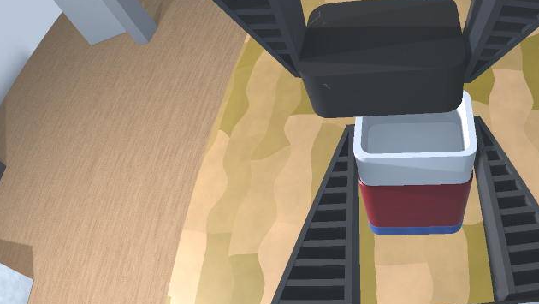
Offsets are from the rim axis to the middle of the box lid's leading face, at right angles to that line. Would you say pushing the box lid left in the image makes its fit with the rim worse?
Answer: Yes
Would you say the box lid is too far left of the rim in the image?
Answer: Yes
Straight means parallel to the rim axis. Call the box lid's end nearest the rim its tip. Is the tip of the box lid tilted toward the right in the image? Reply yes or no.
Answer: yes
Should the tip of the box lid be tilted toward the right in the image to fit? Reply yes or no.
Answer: no
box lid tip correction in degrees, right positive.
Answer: -2
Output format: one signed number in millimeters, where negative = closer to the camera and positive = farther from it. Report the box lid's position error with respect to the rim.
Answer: 2.5
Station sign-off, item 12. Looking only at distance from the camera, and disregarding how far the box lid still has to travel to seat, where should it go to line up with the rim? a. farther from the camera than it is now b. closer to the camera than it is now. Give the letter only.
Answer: b
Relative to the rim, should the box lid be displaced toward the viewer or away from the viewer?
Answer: Toward the viewer
